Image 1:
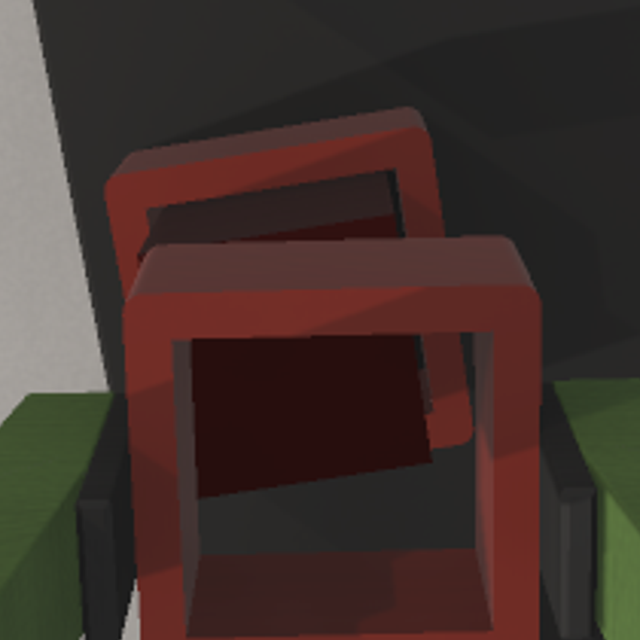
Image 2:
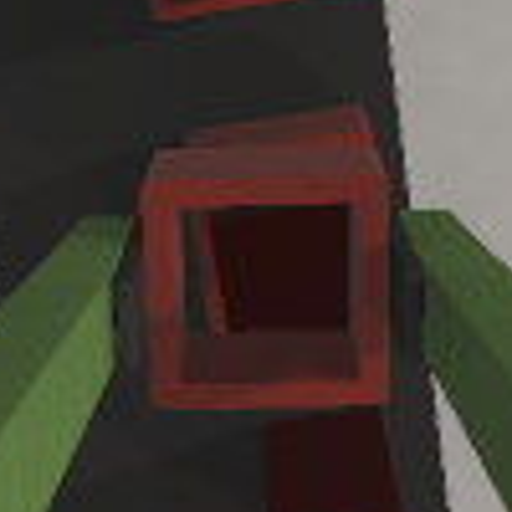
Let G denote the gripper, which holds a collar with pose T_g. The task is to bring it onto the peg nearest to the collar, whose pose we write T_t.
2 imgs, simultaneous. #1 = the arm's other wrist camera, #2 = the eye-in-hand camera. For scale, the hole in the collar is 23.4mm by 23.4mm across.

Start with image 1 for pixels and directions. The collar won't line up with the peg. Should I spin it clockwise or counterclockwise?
Spin it 8° counterclockwise.

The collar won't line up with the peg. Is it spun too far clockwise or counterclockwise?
It's spun 8° too far clockwise.

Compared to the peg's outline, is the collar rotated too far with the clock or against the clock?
with

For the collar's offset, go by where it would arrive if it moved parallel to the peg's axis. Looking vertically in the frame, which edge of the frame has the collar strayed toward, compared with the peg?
The bottom edge

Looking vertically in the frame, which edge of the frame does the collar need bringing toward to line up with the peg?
The top edge

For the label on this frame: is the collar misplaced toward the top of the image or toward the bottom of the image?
Bottom

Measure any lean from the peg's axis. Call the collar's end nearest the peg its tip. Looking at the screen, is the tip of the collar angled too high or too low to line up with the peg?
Too high

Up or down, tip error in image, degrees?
Up 2°

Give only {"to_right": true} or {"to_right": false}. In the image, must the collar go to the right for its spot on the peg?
{"to_right": false}

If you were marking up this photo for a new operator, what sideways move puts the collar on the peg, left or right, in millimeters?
Left, 4.0 mm

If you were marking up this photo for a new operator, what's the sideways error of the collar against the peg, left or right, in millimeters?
Right, 4.0 mm
